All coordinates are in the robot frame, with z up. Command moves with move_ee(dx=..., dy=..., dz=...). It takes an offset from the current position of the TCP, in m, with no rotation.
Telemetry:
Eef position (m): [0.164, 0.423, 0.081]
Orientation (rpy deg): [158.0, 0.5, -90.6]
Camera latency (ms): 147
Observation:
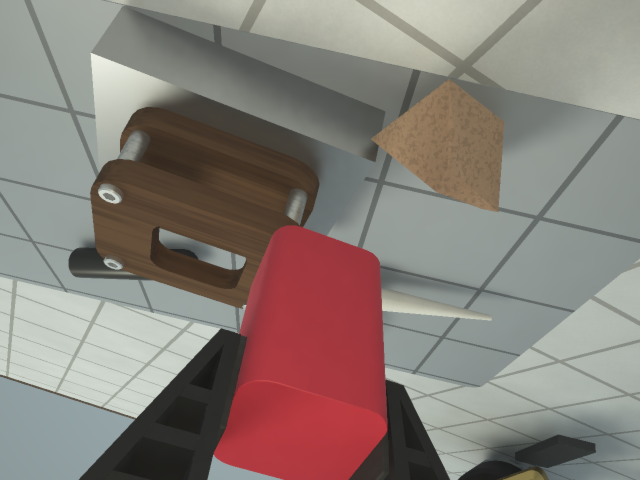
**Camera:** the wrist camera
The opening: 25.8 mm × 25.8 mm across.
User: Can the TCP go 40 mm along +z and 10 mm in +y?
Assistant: move_ee(dx=0.000, dy=0.010, dz=0.040)

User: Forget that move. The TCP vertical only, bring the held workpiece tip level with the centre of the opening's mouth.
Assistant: move_ee(dx=0.000, dy=0.000, dz=-0.011)
